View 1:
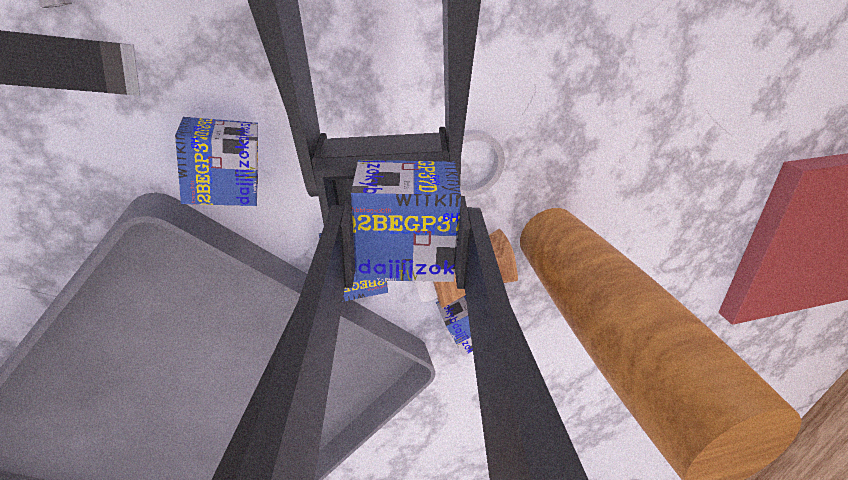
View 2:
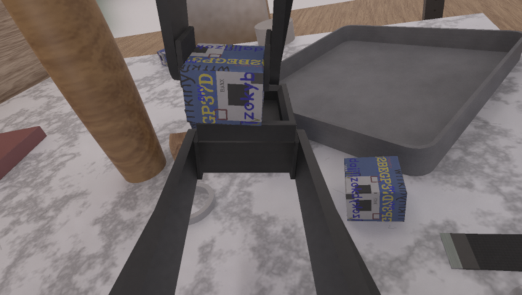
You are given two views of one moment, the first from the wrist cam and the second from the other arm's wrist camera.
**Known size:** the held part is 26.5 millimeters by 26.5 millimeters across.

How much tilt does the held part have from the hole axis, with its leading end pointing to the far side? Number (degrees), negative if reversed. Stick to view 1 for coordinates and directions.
0

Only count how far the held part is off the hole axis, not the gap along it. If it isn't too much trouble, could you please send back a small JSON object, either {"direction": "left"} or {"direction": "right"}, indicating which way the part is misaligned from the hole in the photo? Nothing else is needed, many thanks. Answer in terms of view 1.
{"direction": "right"}

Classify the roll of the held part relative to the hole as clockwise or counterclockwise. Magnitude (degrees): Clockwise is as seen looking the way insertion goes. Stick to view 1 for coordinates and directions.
5 degrees clockwise

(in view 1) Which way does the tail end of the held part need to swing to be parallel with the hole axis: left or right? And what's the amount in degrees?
0 degrees

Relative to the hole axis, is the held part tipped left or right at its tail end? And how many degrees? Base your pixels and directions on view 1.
0 degrees

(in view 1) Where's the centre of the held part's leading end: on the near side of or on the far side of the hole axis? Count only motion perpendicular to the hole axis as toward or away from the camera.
Near side

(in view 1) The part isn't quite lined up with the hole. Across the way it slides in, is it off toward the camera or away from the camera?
toward
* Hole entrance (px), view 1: [384, 222]
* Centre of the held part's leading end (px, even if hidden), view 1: [406, 202]
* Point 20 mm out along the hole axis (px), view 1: [380, 261]
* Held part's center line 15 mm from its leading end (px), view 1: [405, 229]
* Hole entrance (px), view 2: [246, 100]
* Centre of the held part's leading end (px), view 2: [228, 107]
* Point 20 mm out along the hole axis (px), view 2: [247, 52]
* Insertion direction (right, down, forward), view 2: [-0.03, 0.81, 0.59]
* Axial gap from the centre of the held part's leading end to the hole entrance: 0 mm
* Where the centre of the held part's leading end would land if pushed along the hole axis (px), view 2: [228, 108]
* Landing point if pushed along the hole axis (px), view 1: [406, 201]

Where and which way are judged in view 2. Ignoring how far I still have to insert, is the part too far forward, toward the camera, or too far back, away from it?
It's too far forward.
